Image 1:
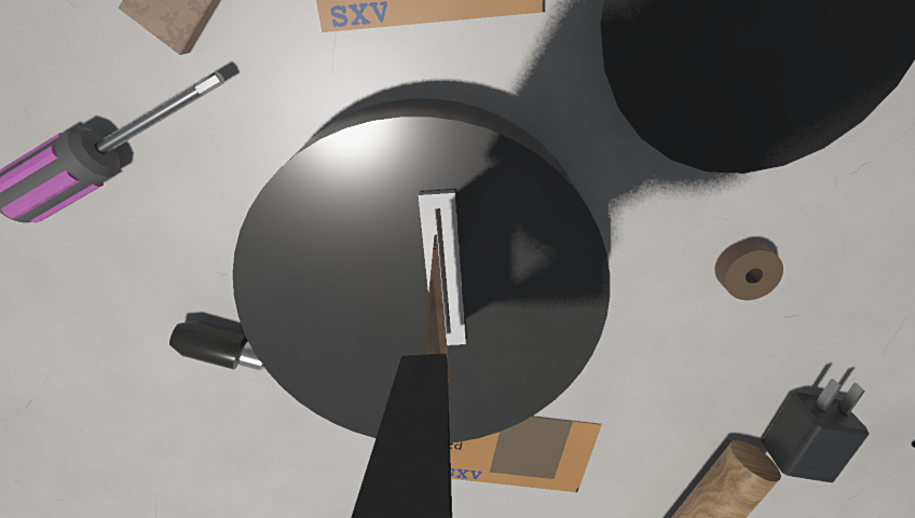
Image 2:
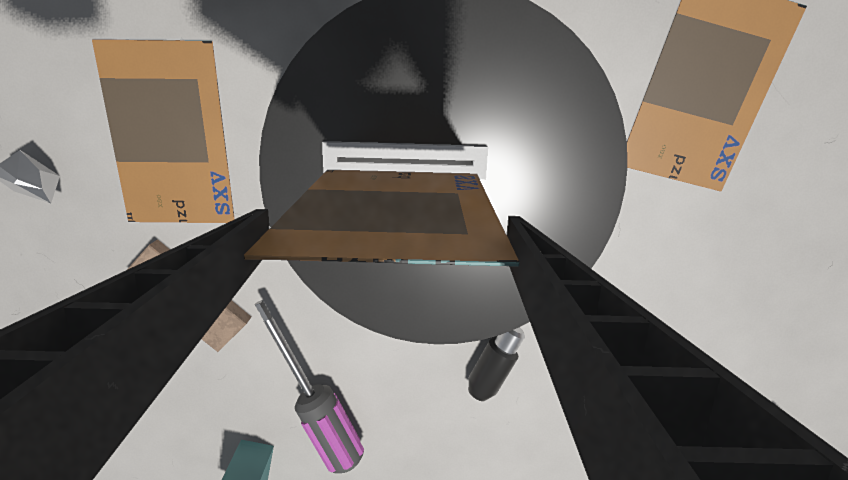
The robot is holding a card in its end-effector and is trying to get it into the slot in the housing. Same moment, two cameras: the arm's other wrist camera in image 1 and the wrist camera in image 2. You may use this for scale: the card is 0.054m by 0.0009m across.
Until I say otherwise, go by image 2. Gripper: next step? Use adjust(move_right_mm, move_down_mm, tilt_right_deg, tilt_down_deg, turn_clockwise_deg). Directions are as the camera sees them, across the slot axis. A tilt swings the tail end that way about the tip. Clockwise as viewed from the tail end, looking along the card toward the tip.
adjust(0.1, 0.0, 0, 0, 0)
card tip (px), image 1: (442, 304)
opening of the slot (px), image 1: (443, 275)
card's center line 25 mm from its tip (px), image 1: (440, 346)
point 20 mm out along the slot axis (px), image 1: (442, 301)
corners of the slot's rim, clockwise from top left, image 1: (435, 210), (440, 209), (451, 332), (446, 332)
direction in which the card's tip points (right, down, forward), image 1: [0.00, -0.44, 0.90]
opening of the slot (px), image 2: (405, 161)
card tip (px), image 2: (402, 172)
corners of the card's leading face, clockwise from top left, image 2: (331, 169), (473, 173), (473, 175), (331, 171)
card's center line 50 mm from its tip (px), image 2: (393, 210)
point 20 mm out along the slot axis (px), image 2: (402, 171)
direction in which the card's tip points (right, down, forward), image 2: [0.01, -0.33, 0.94]
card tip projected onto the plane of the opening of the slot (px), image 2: (404, 161)
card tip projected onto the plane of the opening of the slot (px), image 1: (443, 274)
